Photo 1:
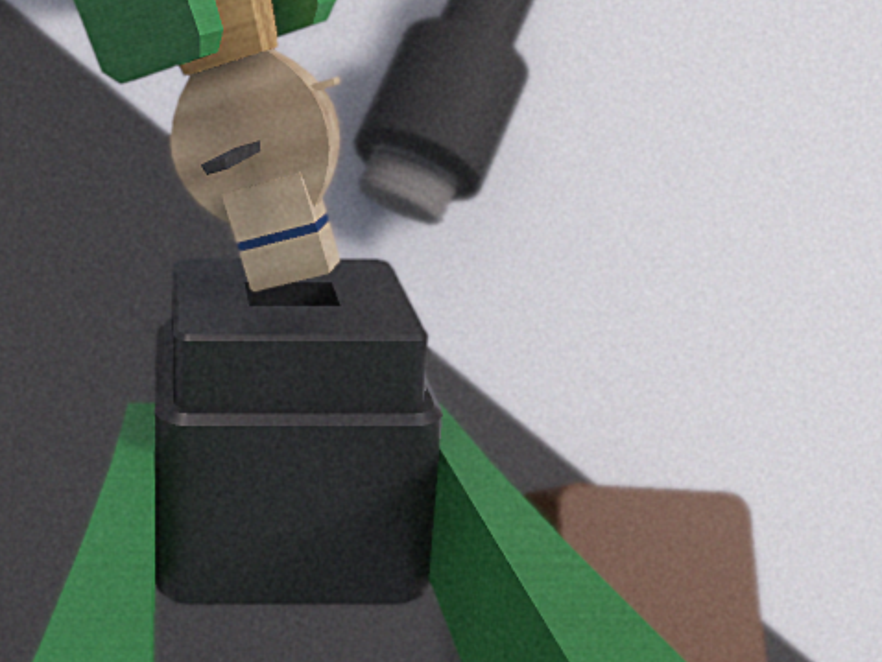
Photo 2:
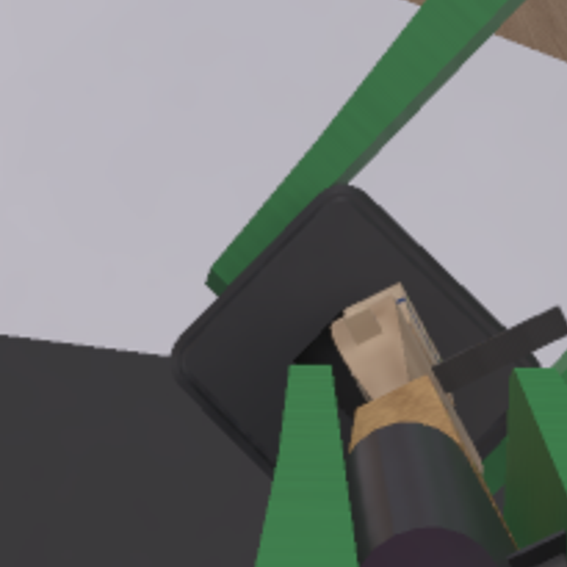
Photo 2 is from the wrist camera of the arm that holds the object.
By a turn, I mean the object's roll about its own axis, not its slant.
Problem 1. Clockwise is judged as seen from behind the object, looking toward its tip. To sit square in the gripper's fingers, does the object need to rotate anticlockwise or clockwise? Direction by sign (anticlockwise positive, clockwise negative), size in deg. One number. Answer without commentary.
-28.4
